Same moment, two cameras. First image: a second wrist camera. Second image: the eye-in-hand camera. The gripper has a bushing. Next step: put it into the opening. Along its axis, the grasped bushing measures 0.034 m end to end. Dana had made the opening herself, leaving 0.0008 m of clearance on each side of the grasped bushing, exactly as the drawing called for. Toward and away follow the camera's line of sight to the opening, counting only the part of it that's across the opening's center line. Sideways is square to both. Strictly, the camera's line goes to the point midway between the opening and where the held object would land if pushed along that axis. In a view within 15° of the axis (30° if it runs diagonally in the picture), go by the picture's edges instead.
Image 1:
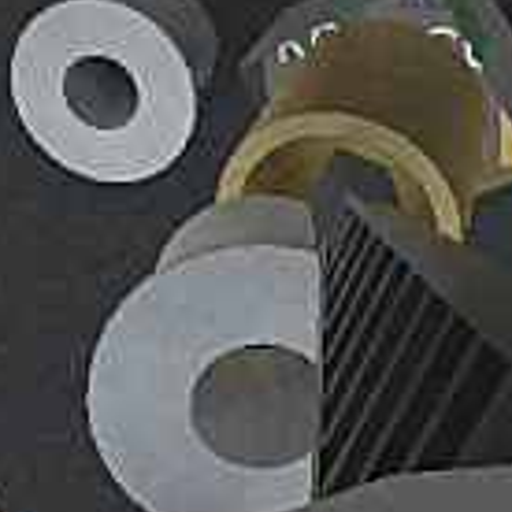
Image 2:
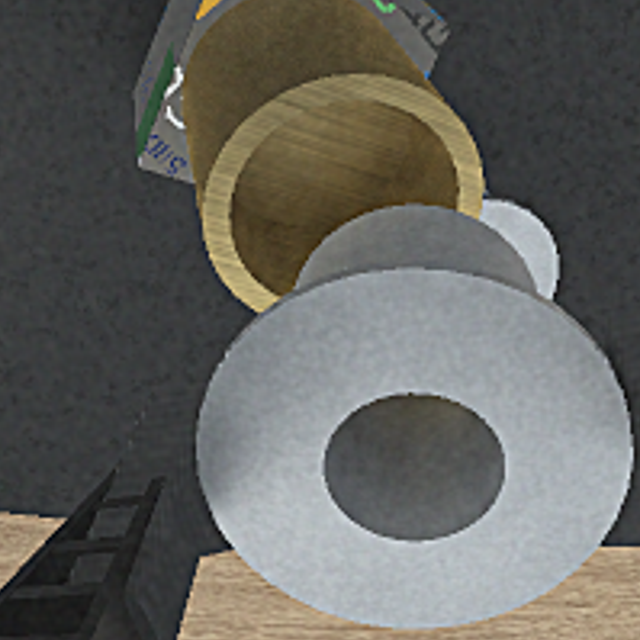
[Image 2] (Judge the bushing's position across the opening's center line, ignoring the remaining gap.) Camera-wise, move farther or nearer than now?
Nearer
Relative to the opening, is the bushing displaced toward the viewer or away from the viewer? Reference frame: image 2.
Away from the viewer
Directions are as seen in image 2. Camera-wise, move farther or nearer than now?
Nearer
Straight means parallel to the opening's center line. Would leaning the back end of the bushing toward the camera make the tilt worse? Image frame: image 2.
Yes
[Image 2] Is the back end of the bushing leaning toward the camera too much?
Yes
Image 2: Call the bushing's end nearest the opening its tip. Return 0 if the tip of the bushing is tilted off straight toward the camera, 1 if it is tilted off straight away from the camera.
1
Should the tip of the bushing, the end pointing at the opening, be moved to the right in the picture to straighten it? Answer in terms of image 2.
No
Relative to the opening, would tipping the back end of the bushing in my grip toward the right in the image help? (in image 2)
Yes
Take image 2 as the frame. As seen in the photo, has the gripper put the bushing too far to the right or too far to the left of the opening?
It has put it too far to the right.
